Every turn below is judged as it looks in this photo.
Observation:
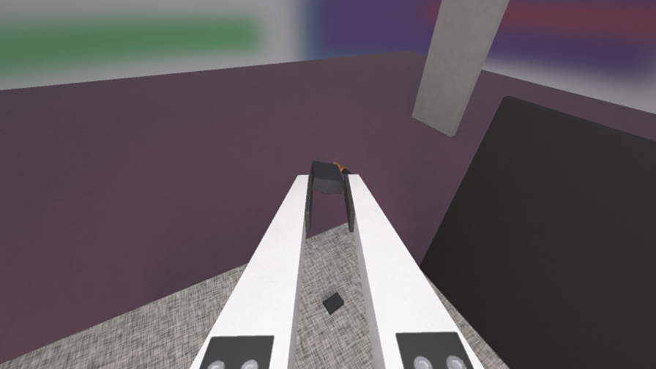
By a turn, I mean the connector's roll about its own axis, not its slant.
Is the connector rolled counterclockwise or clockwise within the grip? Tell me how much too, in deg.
13° clockwise

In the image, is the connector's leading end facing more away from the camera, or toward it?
Away
